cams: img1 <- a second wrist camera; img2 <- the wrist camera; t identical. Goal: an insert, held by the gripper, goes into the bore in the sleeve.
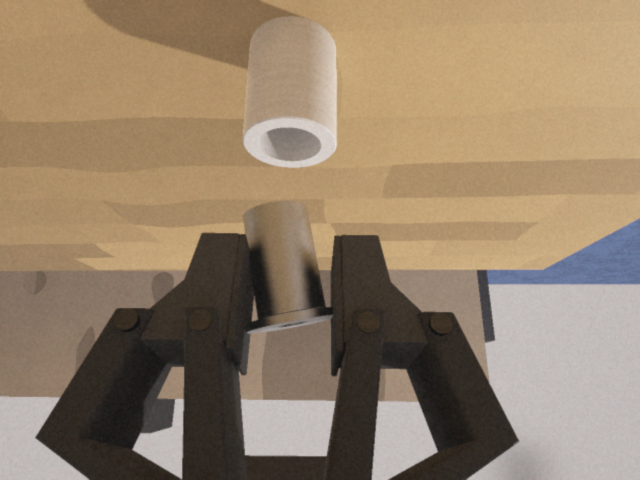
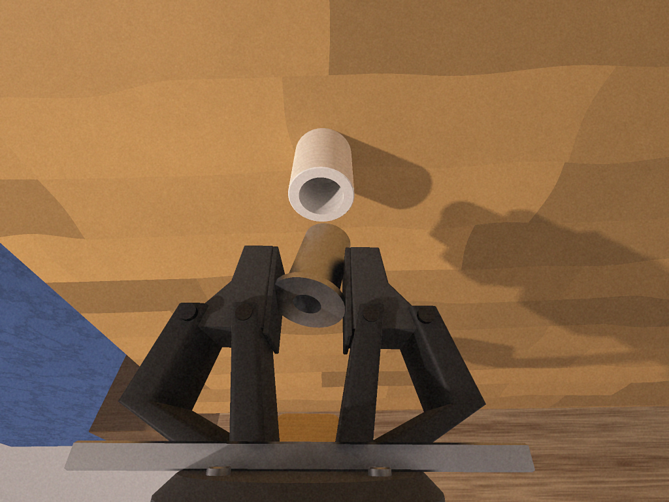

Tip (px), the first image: (275, 213)
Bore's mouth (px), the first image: (289, 145)
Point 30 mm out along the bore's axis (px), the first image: (286, 241)
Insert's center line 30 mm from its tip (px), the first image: (293, 324)
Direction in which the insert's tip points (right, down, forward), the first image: [-0.18, -0.95, 0.25]
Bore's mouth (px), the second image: (321, 196)
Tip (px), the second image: (327, 242)
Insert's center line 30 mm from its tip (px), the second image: (307, 304)
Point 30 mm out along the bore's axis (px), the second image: (318, 247)
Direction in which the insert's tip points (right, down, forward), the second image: [0.19, -0.65, 0.73]
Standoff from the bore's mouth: 23.3 mm
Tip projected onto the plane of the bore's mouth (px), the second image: (328, 204)
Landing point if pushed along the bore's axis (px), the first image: (278, 138)
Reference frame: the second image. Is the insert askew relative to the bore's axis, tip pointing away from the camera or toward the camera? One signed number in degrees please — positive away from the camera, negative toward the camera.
+3.2
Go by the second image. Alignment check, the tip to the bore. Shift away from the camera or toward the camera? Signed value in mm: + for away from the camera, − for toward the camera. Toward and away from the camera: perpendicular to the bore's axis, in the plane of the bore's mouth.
-3.8
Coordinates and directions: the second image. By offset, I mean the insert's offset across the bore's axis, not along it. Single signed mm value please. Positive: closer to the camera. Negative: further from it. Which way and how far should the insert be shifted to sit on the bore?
3.8
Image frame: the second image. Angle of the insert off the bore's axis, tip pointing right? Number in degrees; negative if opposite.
+11.3
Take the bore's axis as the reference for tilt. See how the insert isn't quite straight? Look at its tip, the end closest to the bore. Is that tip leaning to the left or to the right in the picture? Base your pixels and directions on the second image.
Right
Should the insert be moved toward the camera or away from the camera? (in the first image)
away from the camera
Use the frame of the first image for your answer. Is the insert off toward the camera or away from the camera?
toward the camera
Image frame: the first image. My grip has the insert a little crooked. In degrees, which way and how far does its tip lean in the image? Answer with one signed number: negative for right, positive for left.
11.5°
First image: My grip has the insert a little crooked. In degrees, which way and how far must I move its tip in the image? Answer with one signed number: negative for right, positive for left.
-11.5°
